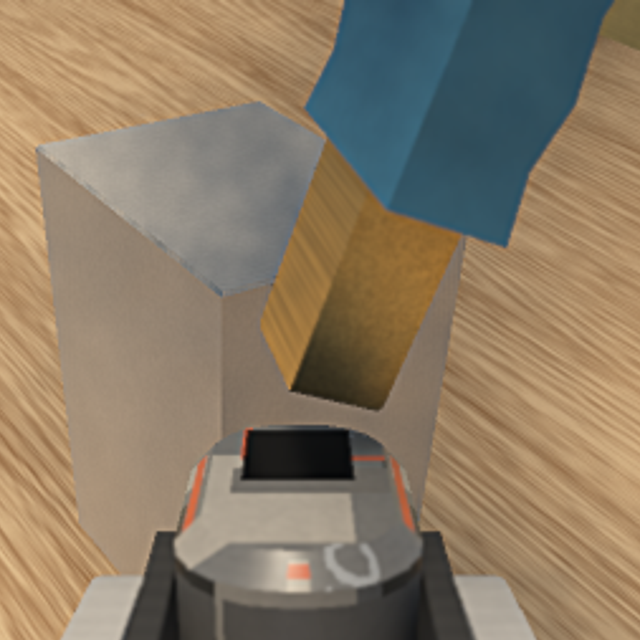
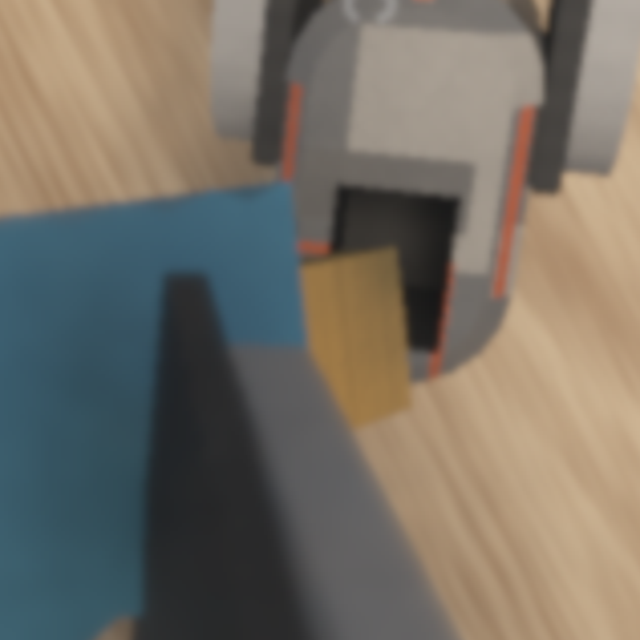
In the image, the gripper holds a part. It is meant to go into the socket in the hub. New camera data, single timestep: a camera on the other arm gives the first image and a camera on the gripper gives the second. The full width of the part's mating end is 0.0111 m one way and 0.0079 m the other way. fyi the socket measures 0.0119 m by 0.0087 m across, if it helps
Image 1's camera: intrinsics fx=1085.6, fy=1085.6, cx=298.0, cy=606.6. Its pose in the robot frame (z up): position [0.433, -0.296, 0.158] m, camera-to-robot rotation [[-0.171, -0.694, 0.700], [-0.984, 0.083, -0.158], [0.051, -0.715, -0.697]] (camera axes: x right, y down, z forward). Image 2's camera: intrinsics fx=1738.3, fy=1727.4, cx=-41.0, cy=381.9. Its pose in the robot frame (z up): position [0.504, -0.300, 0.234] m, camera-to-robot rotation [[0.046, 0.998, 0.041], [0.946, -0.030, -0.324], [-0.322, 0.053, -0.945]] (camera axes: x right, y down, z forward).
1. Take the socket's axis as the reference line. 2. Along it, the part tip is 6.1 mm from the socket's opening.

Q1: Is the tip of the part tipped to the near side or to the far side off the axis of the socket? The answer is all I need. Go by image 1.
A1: far side
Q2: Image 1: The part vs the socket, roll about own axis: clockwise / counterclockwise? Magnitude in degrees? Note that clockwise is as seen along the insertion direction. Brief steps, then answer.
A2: Across its tip, its midline runs from (274, 359) to (358, 379)
Matched to the socket, that would run from (273, 353) to (360, 384)
So it's rolled about 16° counterclockwise
Answer: counterclockwise, 16 degrees
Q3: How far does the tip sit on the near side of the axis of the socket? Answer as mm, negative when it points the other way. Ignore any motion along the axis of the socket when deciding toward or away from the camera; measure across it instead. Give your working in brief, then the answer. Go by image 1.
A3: Image 1: tip at (317, 369), socket at (297, 453)
Image 2: tip at (353, 330), socket at (388, 269)
Let g be the gap along the axis, d the offset away from image 1's camera, and s the offset to the right in image 1
s ≈ 1.5 mm
In image 1 it looks 6.7 mm out along the axis: 0.94 g + 0.34 d = 6.7
In image 2 it looks 4.7 mm out along the axis: 0.29 g + 0.95 d + 0.11 s = 4.7
Solving: g = 6.1 mm, d = 2.9 mm
Answer: -2.9
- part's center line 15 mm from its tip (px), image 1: (391, 187)
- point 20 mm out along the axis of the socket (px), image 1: (297, 190)
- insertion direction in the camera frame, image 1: [0.00, 0.89, 0.46]
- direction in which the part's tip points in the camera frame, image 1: [-0.35, 0.76, 0.54]
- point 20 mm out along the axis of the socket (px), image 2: (363, 360)
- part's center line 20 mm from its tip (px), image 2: (212, 371)
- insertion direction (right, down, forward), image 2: [0.29, -0.34, 0.89]
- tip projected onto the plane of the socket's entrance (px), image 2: (361, 304)
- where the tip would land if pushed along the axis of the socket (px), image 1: (316, 442)
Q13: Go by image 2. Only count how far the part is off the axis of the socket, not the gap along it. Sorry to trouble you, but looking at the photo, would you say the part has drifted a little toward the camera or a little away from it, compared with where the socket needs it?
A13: away
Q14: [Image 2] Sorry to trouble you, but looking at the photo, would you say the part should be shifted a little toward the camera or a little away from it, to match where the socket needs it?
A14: toward
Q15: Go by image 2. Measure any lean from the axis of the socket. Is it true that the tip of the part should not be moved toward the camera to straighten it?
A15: No
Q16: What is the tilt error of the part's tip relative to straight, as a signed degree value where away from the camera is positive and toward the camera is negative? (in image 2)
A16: +5°
